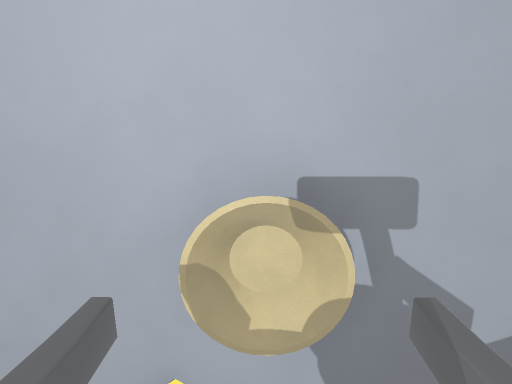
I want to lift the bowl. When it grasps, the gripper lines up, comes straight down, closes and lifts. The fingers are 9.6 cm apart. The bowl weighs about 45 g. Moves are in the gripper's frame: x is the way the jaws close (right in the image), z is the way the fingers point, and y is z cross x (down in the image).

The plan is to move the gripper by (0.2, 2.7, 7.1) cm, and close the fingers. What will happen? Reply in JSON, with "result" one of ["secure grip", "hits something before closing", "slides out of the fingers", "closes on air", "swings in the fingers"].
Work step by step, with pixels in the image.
Open fingertips: (178, 281) and (353, 281)
Their height above the table: 1.5 cm
Way in: clear.
The fingers overlap it by 1.3 cm from their tips.
Width at the pads: 8.7 cm
Once gripped, the pads press on it head-on.
Weight: about 45 g
Center of mass: (266, 266), 0.8 cm horizontally from the middle of where it's gripped
The pads can hold that.
Answer: {"result": "secure grip"}

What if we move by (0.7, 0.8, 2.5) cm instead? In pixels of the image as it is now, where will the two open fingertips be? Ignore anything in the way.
(161, 298) and (400, 298)

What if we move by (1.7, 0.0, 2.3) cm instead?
(183, 283) and (430, 283)

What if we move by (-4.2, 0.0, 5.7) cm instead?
(79, 247) and (274, 247)

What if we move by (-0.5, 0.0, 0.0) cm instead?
(100, 317) and (396, 318)
